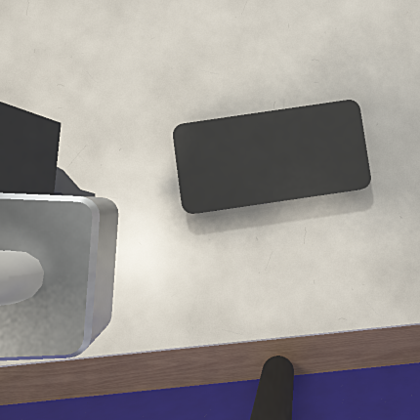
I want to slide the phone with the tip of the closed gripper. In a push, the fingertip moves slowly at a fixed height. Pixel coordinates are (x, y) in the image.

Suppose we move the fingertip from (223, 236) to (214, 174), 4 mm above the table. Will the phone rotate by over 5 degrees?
Yes

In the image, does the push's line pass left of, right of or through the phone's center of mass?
Left of it

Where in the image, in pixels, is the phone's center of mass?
(272, 156)

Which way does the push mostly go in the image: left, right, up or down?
up
